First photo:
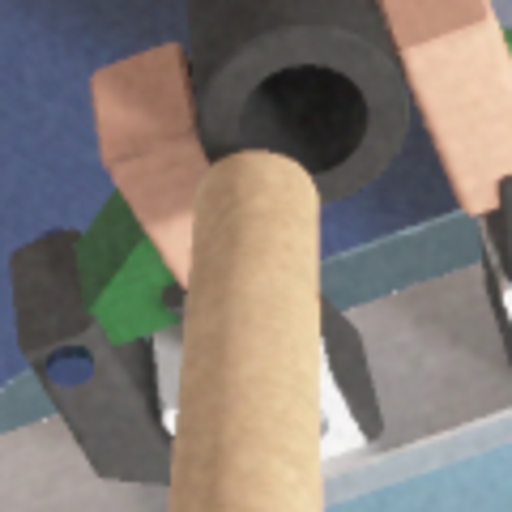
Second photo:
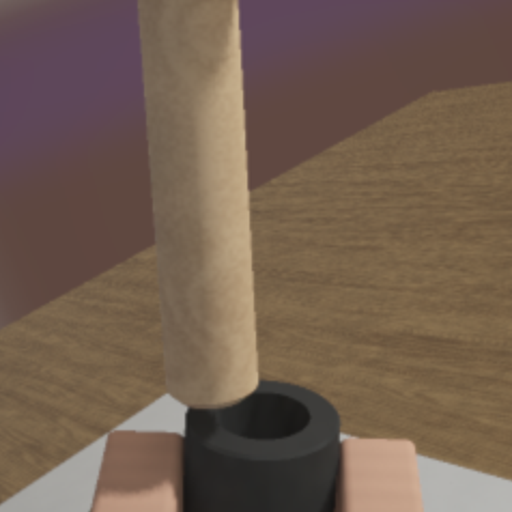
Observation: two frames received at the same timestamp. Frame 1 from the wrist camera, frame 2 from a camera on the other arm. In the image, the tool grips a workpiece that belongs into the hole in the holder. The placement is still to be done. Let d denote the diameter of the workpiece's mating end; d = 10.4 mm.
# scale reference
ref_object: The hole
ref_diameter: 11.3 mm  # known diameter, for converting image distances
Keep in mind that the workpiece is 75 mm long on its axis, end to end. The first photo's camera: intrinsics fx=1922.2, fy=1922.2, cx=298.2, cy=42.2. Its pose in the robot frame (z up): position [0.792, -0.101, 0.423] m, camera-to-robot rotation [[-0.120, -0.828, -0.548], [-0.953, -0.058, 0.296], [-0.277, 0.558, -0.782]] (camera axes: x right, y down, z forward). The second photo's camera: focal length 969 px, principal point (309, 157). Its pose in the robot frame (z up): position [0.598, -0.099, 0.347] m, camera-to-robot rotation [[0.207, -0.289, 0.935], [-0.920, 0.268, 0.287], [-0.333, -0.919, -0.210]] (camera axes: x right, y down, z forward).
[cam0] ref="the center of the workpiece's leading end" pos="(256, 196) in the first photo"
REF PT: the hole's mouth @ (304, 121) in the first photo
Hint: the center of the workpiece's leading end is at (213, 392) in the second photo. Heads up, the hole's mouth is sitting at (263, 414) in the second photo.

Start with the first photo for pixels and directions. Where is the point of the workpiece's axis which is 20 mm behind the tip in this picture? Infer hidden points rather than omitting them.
(251, 341)

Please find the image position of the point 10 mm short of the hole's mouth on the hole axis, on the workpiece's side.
(316, 184)

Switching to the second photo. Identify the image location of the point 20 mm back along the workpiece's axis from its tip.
(202, 223)

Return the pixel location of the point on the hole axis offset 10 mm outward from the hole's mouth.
(266, 336)

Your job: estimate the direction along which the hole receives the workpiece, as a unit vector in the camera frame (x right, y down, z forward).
[-0.05, 0.97, 0.24]

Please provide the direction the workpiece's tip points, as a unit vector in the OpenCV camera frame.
[0.04, 0.98, 0.21]

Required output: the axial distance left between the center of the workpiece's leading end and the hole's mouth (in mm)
4.2

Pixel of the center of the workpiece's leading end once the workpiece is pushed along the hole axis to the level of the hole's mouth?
(212, 425)

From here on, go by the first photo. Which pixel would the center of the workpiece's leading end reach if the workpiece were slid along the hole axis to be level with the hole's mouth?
(252, 169)

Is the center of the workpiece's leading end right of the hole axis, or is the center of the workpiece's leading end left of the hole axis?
Left

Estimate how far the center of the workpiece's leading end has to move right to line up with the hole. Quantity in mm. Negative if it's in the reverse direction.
5.1

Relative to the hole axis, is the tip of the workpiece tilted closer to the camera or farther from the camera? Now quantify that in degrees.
1° farther

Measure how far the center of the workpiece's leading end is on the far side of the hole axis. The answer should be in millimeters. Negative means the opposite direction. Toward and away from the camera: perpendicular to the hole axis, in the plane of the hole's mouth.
4.1

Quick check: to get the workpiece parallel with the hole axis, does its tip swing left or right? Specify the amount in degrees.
6° left

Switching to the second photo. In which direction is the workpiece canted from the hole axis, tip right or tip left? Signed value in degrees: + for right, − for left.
5

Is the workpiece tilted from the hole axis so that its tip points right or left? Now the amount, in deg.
5° right
